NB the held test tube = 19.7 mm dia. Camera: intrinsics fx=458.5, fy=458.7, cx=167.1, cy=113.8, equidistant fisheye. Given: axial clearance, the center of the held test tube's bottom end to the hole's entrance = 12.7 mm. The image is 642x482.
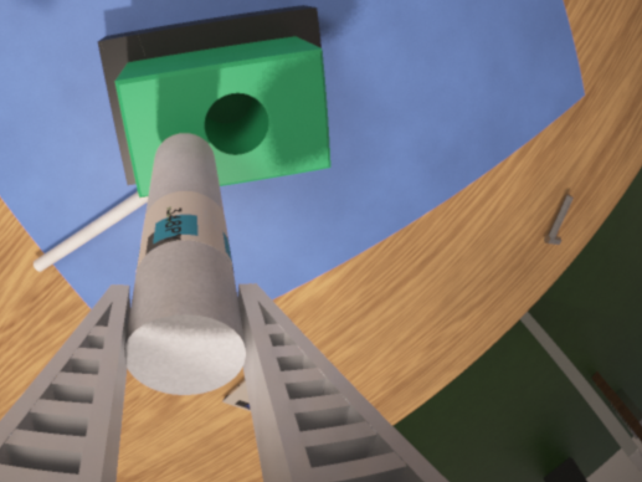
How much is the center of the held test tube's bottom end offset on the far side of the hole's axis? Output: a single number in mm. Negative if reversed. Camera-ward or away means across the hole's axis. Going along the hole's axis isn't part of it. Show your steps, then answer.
Leading end at [184, 160], hole at [236, 124]
Gap along the axis ≈ 12.7 mm
Pushed straight in, it lands at [184, 147]
Its miss has a component of 12.8 px away from the camera
Scale that way ≈ 2.71 px/mm
Offset = 12.8 / 2.71 = 4.7 mm
Answer: +4.7
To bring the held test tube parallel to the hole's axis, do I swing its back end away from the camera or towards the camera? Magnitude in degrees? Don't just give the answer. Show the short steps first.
If it were straight, the held test tube would be seen about 22° from end-on
It's seen about 22° from end-on
Its back end leans 22 - 22 = 0°
Answer: 0°
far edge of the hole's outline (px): [241, 154]
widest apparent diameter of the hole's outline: 65 px
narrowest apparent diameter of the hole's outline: 61 px
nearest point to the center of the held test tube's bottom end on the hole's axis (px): [241, 136]
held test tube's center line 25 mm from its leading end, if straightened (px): [185, 194]
